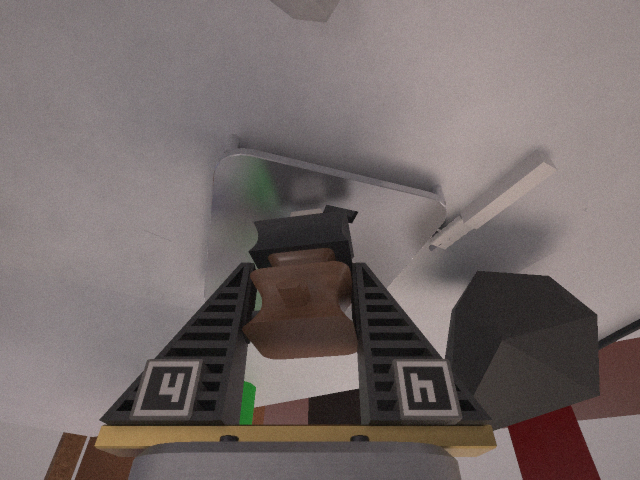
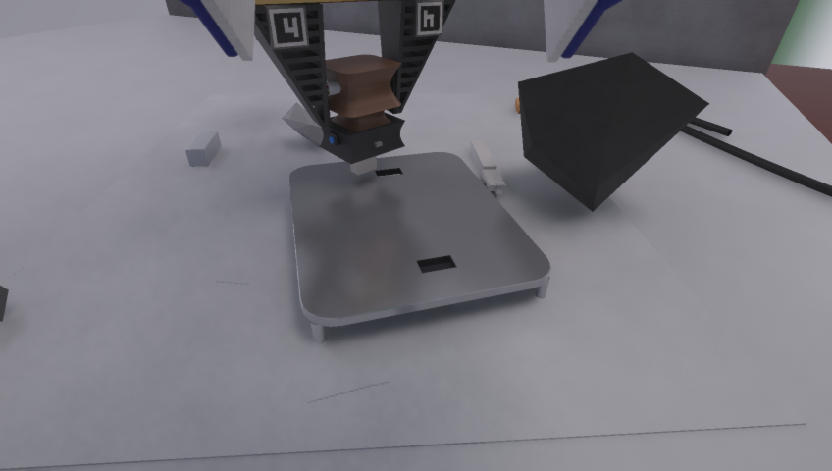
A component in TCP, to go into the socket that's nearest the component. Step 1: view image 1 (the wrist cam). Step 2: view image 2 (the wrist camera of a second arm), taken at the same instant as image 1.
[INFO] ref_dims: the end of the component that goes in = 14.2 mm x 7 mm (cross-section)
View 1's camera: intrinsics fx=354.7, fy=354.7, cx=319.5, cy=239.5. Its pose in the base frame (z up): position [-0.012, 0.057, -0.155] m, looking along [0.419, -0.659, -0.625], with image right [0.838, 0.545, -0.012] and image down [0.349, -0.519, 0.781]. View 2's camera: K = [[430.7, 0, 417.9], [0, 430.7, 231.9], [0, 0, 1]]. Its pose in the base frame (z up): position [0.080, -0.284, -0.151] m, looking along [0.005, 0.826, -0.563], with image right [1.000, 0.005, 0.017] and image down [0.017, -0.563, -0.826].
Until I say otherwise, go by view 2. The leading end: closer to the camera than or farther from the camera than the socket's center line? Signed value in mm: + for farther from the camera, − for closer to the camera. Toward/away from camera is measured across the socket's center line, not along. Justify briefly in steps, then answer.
View 2: leading end at [363, 170], socket at [388, 172]
View 1: leading end at [307, 215], socket at [339, 214]
Let g be the gap along the axis, d the offset away from view 2's camera, and s the offset to the right in view 2
s ≈ -15.2 mm
In view 2 it looks 1.5 mm out along the axis: 0.9 g + 0.44 d + 0.01 s = 1.5
In view 1 it looks -0.2 mm out along the axis: 0.73 g - 0.58 d + 0.35 s = -0.2
Solving: g = 3.8 mm, d = -4.0 mm
So: -4.0
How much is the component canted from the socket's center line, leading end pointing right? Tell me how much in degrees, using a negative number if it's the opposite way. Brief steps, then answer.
Leading end at [363, 170]
50 mm back along its center line: [359, 85]
If it were straight, that would be at [358, 85]
The difference has a component of 0.6 px right
At about 1.87 px/mm, that's 0.6 / 1.87 = 0.3 mm
Its back end leans asin(0.3 / 50) = 0° that way
So: 0
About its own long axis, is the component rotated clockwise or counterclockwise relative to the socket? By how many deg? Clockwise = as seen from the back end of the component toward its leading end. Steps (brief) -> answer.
Across its leading end, its midline runs from [354, 173] to [372, 167]
Matched to the socket, that would run from [352, 171] to [374, 169]
So it's rolled about 27° counterclockwise
So: Counterclockwise, 27 degrees
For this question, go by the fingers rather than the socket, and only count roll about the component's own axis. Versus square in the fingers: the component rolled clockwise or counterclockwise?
Counterclockwise
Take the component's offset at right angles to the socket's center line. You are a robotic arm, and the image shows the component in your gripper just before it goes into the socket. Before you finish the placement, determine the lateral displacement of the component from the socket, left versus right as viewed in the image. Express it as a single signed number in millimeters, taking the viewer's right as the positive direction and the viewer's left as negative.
-15.2 mm
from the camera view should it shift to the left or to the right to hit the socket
to the right
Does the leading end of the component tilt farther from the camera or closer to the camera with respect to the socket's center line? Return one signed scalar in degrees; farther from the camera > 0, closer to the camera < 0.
-1
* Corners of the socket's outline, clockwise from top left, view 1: [326, 204], [358, 211], [352, 223], [320, 217]
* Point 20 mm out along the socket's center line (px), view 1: [340, 247]
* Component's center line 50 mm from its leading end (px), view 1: [304, 311]
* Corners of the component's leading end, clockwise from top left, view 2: [351, 171], [369, 165], [376, 168], [358, 175]
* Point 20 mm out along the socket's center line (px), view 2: [388, 141]
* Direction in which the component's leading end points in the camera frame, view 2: [-0.02, 0.83, 0.55]
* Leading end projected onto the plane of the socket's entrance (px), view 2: [364, 175]
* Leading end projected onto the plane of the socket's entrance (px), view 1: [307, 209]
